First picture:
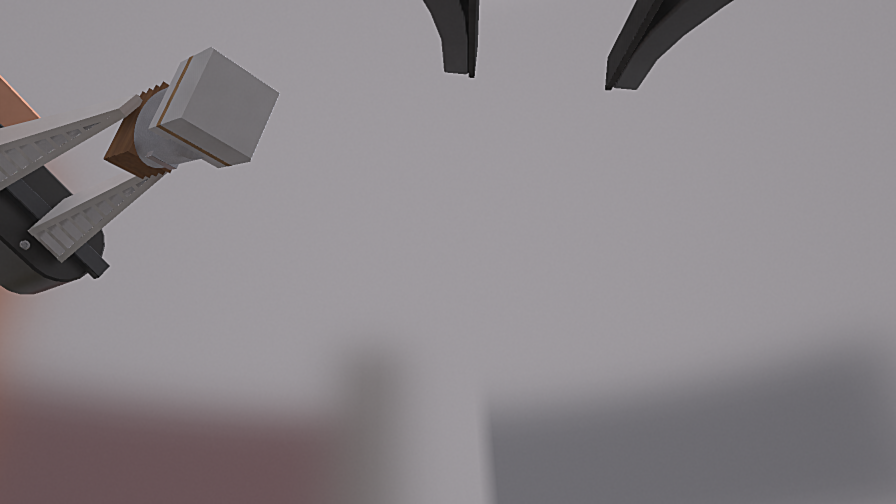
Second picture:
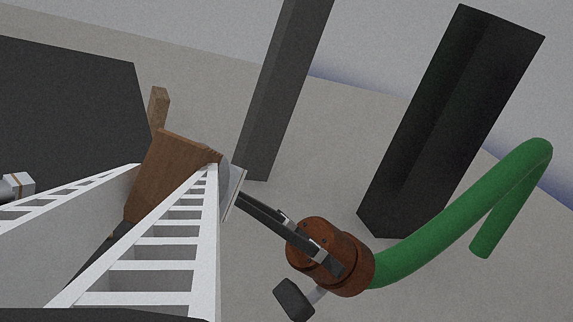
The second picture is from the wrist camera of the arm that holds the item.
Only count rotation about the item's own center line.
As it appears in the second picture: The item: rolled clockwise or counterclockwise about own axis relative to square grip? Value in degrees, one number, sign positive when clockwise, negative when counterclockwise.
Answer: 22

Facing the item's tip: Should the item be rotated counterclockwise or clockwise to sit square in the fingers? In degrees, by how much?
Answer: 22 degrees clockwise

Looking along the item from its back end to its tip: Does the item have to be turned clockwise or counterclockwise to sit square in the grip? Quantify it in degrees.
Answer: 22 degrees counterclockwise

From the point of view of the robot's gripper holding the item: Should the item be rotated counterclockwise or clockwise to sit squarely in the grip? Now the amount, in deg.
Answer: 22 degrees counterclockwise
